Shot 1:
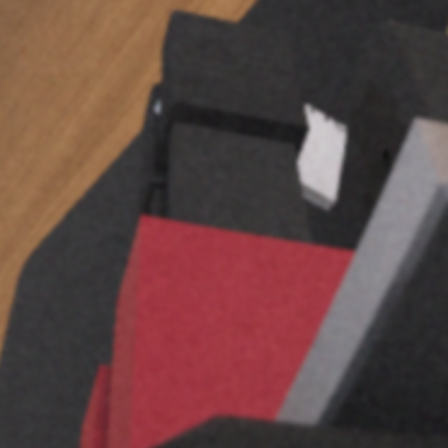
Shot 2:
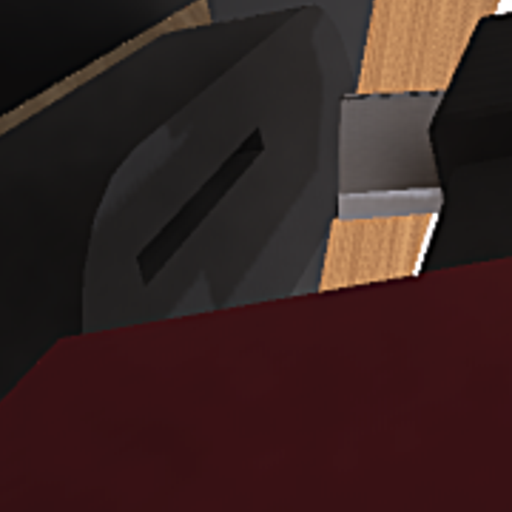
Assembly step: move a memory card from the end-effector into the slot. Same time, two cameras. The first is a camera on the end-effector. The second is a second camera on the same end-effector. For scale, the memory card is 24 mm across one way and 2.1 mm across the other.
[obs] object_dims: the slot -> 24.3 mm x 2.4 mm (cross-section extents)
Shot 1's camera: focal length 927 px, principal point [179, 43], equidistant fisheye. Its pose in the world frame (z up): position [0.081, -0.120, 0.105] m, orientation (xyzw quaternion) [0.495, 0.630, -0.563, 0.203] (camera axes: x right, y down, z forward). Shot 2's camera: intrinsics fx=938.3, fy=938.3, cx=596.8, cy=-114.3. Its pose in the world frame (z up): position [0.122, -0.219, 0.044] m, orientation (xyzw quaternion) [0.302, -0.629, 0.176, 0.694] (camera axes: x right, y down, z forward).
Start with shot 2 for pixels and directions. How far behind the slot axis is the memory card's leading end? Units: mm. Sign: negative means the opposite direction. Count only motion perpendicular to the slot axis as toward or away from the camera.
4.6
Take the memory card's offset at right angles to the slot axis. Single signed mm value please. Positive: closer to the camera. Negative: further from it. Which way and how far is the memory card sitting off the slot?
-4.6
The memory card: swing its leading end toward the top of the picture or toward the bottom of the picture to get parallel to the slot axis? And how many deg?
down, 6.9°
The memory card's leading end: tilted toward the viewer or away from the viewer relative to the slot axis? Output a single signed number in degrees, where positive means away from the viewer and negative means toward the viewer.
-18.4
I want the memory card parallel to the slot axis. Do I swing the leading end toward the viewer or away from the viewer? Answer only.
away
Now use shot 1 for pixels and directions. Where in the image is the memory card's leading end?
[339, 167]
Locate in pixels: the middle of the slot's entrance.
[396, 194]
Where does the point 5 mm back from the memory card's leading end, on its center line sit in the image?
[313, 153]
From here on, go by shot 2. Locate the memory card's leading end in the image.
[338, 149]
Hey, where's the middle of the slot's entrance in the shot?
[210, 194]
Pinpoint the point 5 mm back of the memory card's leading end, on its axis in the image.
[395, 145]
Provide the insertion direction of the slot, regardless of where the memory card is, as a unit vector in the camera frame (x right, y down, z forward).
[-0.98, 0.19, 0.02]
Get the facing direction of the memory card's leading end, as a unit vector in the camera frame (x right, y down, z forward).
[-0.97, -0.01, -0.25]
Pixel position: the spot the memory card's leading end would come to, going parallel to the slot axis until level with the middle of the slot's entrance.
[232, 168]
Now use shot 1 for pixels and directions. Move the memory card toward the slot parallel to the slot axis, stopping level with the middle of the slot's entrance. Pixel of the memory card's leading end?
[391, 176]
